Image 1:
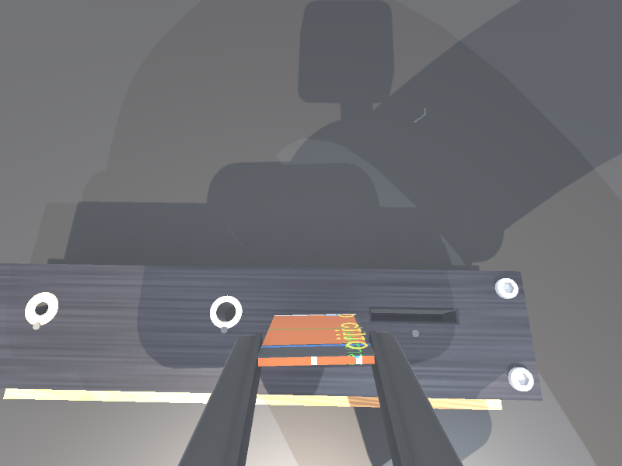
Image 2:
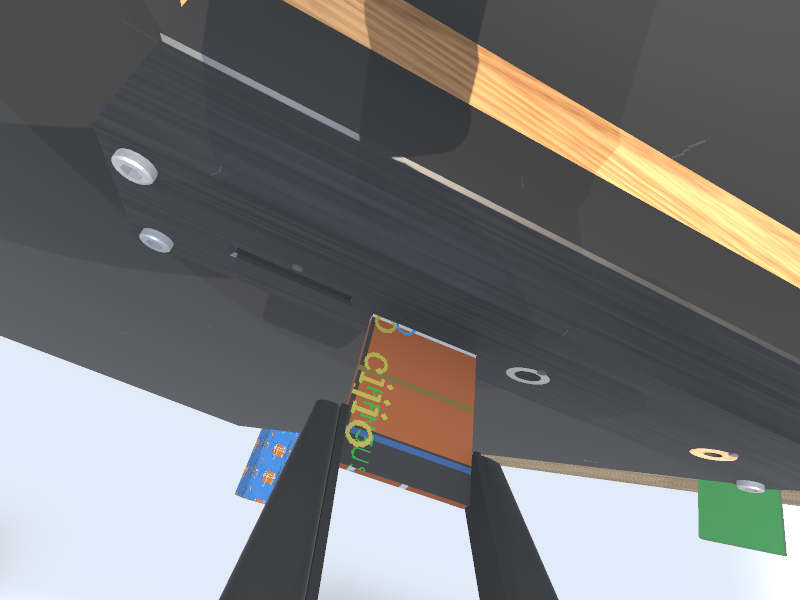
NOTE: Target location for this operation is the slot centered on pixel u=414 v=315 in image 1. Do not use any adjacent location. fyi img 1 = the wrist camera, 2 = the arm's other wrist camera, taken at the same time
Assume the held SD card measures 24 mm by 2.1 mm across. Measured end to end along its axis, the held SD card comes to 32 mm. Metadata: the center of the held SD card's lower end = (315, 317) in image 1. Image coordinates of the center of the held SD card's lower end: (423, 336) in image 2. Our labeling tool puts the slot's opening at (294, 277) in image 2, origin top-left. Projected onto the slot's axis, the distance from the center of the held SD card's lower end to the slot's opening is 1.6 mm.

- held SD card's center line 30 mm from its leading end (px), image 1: (316, 357)
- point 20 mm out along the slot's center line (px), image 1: (436, 308)
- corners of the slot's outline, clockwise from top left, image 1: (371, 308), (456, 310), (457, 322), (371, 320)
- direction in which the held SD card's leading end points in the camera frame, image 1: [0.01, -0.03, 1.00]
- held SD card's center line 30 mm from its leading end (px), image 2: (402, 473)
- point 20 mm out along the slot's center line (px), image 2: (253, 368)
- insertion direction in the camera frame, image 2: [0.27, -0.86, 0.43]
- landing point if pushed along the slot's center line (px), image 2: (425, 330)
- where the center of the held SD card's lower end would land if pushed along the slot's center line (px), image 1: (315, 318)
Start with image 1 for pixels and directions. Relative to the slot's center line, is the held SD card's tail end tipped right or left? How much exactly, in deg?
0°
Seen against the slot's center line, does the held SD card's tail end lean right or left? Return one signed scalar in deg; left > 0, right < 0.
0
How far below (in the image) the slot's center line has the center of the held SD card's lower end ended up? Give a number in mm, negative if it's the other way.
0.9
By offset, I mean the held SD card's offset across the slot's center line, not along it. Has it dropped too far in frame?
Yes
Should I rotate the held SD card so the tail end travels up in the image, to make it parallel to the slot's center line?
yes
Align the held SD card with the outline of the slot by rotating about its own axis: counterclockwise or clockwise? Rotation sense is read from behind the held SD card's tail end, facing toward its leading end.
clockwise
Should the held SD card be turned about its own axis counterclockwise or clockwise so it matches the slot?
clockwise
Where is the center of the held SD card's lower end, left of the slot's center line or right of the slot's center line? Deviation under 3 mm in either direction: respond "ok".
left
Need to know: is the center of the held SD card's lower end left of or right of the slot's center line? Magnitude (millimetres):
left, 29.5 mm
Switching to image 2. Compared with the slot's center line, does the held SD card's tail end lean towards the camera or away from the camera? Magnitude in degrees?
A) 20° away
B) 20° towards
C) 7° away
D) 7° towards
B
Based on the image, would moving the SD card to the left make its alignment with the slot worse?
No
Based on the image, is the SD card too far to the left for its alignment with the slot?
No
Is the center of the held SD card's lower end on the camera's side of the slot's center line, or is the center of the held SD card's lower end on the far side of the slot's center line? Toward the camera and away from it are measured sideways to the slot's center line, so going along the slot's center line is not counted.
far side
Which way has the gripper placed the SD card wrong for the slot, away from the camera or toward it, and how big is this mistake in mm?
Away from the camera, 2.9 mm.
